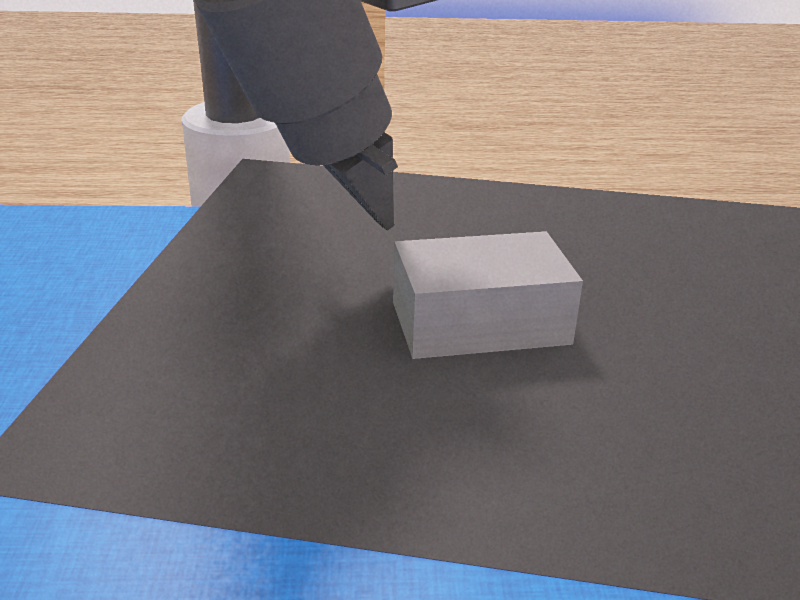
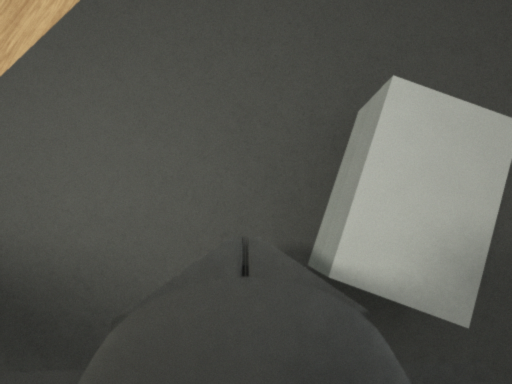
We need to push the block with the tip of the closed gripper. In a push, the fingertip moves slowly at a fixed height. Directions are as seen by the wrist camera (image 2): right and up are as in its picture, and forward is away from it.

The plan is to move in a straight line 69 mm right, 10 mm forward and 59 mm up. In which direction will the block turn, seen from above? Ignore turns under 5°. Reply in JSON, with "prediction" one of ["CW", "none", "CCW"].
{"prediction": "CW"}

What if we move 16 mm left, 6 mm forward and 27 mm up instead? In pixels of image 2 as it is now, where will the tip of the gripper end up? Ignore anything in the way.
(210, 179)

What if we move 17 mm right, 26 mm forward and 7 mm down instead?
(280, 247)
